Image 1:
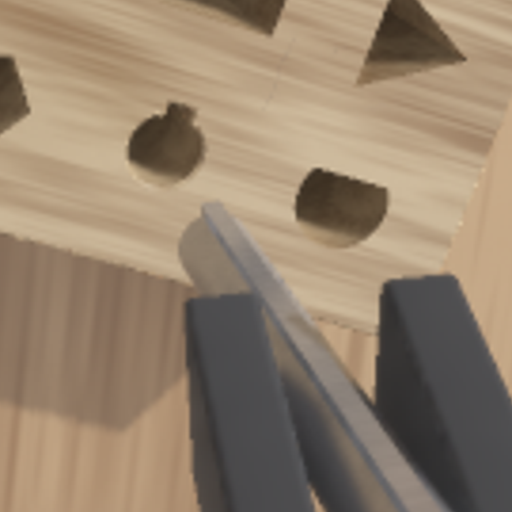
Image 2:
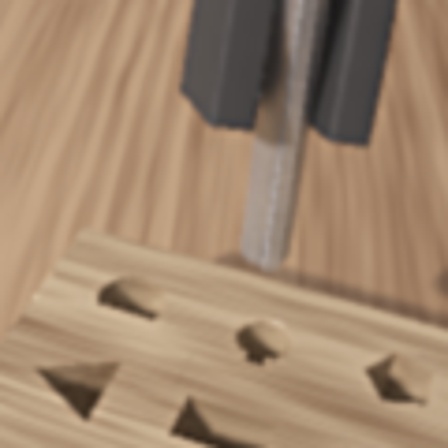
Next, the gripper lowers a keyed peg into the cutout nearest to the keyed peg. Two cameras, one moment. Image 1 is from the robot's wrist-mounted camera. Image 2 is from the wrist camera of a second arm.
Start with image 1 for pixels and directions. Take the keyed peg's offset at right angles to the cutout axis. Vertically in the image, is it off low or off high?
Low
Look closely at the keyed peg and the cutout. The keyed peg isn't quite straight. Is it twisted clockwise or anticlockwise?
anticlockwise
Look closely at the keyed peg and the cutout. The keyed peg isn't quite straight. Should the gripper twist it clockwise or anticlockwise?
clockwise
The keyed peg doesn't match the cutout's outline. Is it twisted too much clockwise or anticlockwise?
anticlockwise
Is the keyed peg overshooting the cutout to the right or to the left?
right
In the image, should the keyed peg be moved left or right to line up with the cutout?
Left
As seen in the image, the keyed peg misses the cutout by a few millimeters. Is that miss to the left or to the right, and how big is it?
To the right, 1.3 mm
